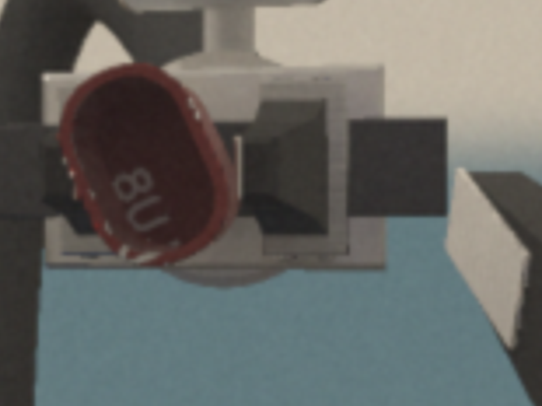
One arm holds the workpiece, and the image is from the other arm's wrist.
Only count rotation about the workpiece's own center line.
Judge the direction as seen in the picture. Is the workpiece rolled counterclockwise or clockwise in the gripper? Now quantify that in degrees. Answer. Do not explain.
24 degrees counterclockwise
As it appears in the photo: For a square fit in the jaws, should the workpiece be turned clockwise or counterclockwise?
clockwise
